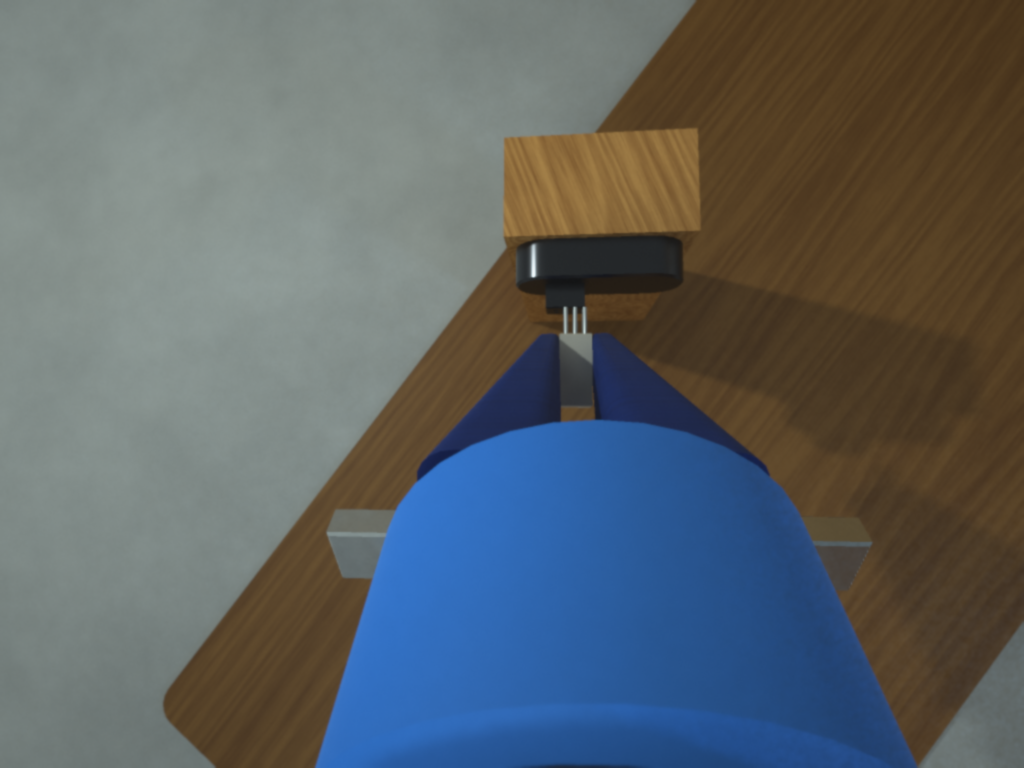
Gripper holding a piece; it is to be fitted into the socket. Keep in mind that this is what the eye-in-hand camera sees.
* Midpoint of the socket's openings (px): (565, 311)
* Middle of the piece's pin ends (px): (575, 308)
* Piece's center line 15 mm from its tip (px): (575, 363)
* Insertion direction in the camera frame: [0.01, -0.99, 0.10]
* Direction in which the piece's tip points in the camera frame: [0.01, -0.99, 0.10]
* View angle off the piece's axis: 77°
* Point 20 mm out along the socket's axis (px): (565, 379)
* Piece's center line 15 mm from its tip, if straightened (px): (575, 363)
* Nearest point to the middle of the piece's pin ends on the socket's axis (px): (565, 317)

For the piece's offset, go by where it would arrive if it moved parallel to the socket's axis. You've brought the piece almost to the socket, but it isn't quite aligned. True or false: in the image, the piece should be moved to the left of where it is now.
True

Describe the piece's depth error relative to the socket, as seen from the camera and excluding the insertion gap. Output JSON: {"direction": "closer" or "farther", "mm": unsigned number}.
{"direction": "closer", "mm": 11}

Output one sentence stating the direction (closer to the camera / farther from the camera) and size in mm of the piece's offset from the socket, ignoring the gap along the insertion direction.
The piece is 11 mm closer to the camera.

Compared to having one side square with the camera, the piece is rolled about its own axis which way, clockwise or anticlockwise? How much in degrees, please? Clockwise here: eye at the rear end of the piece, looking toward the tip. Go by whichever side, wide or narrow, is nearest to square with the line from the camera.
2° clockwise
